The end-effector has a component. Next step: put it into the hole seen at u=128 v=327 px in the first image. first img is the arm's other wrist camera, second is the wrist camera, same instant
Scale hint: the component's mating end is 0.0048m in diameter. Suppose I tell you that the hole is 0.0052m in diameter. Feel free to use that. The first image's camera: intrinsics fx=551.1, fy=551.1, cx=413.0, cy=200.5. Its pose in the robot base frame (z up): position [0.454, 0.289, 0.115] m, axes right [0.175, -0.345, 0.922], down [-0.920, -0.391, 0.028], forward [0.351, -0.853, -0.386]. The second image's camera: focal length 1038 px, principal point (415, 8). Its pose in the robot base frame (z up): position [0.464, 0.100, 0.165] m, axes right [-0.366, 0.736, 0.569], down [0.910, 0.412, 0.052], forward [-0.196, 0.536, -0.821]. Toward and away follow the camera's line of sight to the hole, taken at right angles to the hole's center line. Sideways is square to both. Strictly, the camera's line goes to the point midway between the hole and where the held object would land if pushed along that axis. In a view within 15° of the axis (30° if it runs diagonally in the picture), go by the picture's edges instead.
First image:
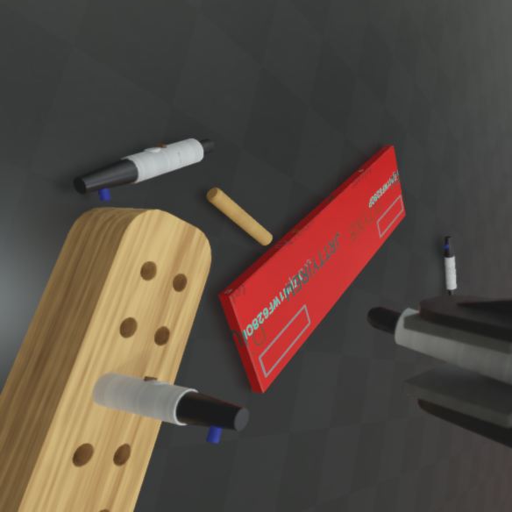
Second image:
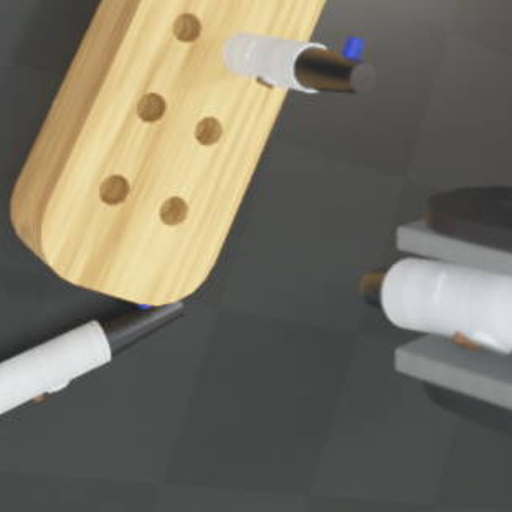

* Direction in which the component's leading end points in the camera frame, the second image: [-0.59, 0.13, 0.80]

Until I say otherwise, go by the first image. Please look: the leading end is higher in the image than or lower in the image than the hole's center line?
Higher

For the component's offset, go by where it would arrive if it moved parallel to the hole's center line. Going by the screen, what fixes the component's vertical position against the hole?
Bring it lower
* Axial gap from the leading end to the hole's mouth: 66 mm
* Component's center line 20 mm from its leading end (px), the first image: (453, 343)
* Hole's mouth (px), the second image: (209, 131)
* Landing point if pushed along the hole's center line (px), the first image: (151, 288)
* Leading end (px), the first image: (370, 314)

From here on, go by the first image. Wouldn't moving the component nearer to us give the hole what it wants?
Yes

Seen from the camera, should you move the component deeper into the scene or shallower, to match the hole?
Shallower
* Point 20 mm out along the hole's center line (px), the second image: (259, 149)
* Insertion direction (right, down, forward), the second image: [-0.57, -0.05, 0.82]
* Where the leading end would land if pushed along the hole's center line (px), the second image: (170, 185)
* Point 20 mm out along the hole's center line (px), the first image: (188, 337)

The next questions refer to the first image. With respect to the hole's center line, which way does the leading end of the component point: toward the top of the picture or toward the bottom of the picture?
Up

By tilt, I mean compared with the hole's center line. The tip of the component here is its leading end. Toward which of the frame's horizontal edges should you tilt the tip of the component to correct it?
Toward the bottom edge
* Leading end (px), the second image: (370, 287)
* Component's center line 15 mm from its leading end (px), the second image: (445, 298)

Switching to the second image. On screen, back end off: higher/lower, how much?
Higher, 10°
